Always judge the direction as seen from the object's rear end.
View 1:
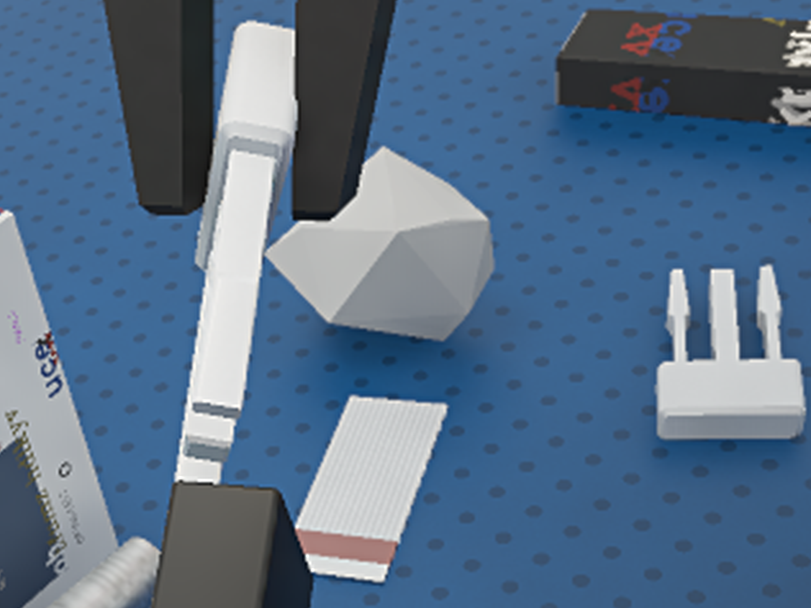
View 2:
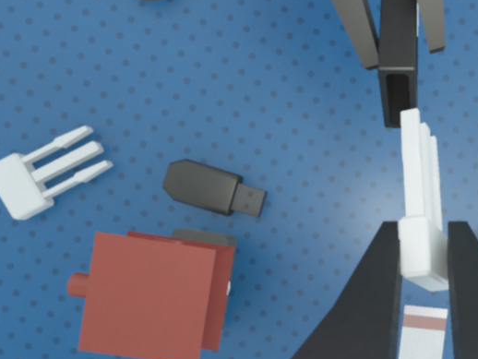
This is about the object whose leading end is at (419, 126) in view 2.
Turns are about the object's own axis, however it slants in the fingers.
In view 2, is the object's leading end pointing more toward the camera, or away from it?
Away

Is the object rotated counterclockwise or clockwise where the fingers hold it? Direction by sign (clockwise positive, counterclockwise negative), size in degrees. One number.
-17

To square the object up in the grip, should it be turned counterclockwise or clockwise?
Clockwise
